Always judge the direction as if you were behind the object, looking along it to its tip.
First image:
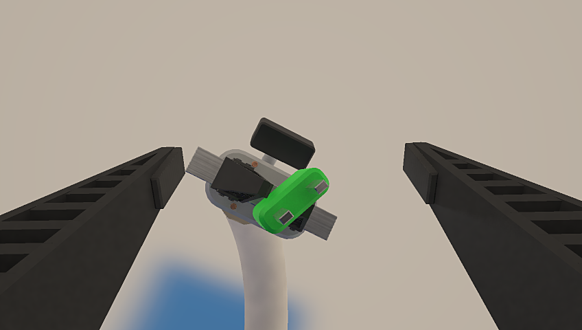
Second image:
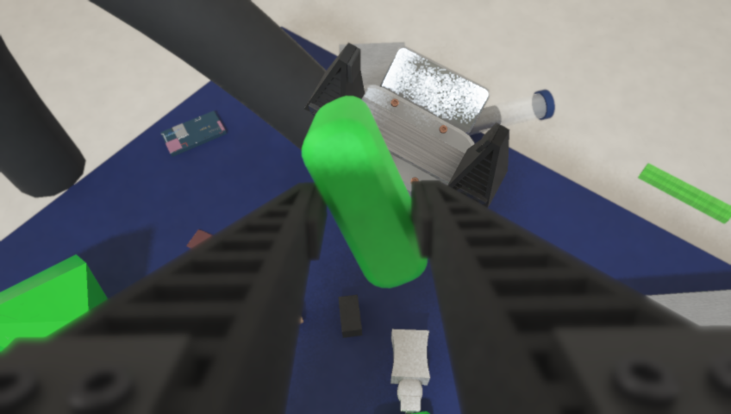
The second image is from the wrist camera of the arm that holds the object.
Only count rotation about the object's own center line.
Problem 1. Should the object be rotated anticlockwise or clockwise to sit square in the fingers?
Clockwise
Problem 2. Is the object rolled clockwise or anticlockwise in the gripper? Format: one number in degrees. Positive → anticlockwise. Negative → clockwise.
23.9
